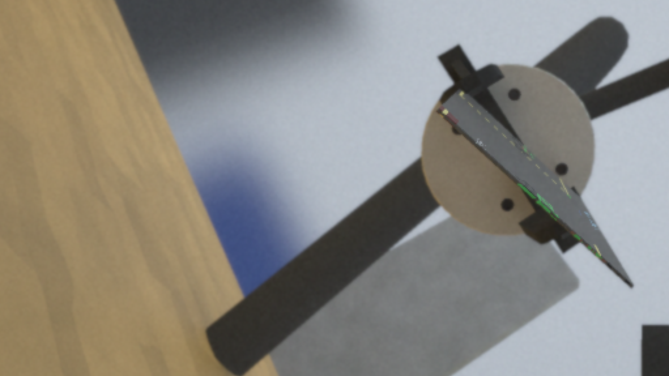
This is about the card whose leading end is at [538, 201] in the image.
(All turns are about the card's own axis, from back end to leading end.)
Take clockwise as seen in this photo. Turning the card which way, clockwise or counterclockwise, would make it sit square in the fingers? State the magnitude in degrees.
clockwise, 14°
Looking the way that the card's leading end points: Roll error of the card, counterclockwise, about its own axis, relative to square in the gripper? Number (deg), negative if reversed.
-14
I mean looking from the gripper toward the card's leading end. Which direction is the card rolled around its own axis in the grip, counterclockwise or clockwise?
clockwise
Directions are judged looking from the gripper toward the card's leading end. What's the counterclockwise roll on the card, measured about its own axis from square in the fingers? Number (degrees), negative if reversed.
-14
